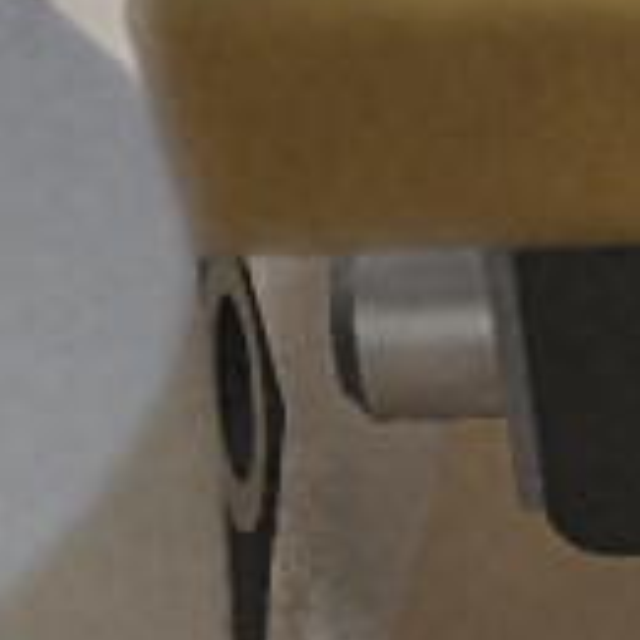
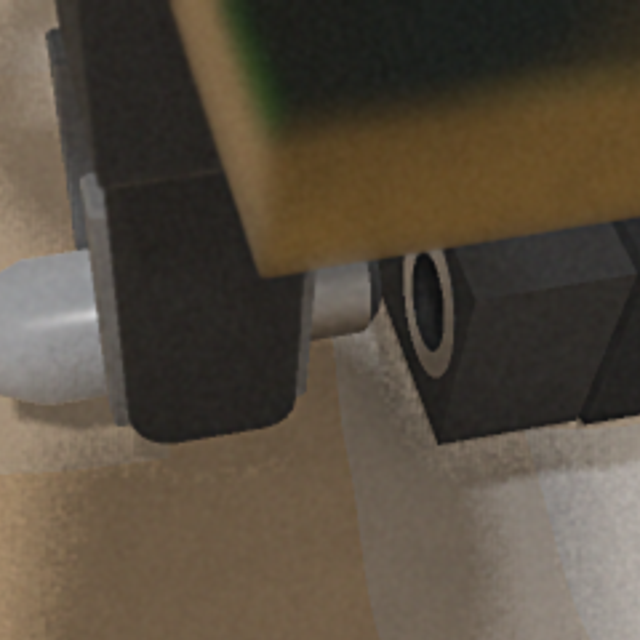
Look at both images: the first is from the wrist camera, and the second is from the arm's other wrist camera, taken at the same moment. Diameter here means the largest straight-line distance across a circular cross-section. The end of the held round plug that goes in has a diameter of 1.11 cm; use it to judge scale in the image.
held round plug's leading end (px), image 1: (340, 327)
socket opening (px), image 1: (234, 389)
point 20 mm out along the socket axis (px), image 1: (562, 376)
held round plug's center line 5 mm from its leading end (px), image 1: (425, 324)
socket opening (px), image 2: (427, 301)
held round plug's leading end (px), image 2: (370, 278)
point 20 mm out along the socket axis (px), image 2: (258, 329)
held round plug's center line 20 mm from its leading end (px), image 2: (194, 307)
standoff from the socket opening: 7.3 mm
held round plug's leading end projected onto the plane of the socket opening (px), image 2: (434, 268)
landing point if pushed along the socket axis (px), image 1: (216, 332)
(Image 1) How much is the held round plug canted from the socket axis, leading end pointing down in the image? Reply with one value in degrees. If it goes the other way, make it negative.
0.0
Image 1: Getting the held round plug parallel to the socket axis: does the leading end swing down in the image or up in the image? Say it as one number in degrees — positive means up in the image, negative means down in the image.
0.0
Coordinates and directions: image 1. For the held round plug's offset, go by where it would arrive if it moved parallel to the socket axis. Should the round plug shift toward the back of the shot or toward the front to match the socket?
Toward the back
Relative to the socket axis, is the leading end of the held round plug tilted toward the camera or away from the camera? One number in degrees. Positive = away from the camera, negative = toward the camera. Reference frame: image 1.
0.0
